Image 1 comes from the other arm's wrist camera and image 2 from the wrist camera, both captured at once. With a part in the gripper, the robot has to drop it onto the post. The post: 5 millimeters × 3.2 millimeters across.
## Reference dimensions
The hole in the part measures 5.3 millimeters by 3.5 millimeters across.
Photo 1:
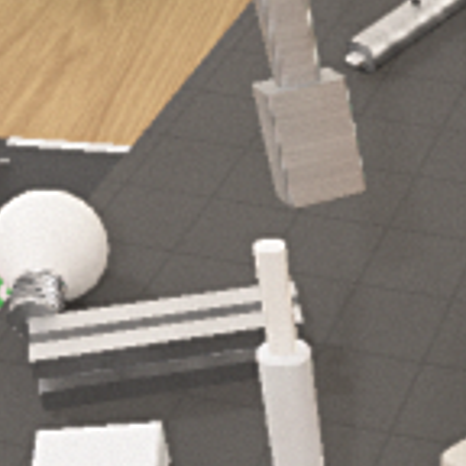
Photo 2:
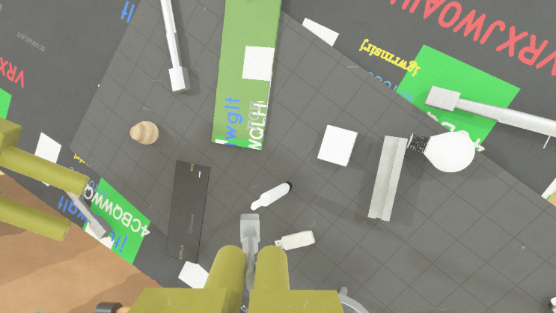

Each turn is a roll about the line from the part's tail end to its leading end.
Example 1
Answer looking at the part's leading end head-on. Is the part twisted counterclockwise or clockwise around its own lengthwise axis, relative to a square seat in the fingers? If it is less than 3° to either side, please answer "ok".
ok
